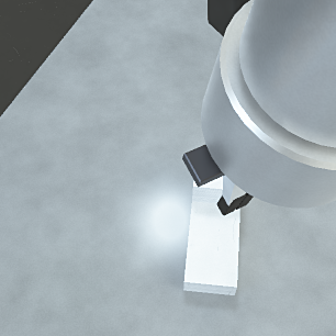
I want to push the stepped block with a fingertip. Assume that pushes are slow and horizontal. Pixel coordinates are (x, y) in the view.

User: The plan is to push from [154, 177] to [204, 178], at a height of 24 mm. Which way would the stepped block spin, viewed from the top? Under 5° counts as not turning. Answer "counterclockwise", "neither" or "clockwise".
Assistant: clockwise
